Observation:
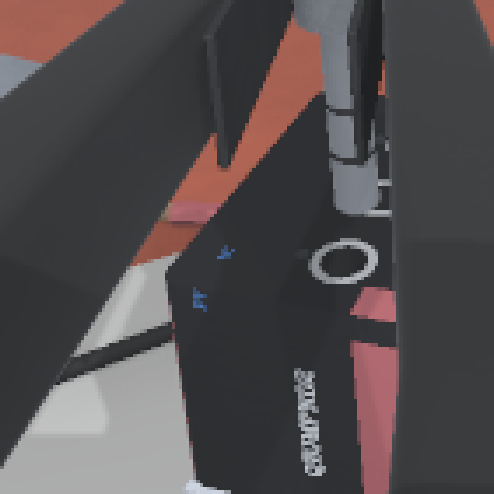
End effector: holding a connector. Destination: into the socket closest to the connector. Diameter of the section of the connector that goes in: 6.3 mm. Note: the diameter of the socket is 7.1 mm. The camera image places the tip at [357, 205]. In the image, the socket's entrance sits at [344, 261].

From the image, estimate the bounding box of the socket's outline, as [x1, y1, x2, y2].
[319, 246, 368, 277]

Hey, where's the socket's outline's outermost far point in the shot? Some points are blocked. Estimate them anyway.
[343, 246]

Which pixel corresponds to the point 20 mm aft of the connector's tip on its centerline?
[347, 81]

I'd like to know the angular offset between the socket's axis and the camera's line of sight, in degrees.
53

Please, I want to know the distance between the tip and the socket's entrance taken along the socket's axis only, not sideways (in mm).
8.4

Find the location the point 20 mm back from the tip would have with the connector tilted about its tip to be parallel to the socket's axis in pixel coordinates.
[348, 79]

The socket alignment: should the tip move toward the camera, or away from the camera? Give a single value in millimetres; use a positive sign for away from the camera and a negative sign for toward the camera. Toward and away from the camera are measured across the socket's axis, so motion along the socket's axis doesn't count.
-0.9

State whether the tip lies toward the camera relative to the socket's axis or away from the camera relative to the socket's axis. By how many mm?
0.9 mm away

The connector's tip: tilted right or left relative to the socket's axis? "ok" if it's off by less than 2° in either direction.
ok

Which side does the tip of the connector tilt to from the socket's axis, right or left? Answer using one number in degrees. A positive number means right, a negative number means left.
0

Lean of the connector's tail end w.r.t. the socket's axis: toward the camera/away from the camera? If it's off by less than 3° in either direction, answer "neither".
neither
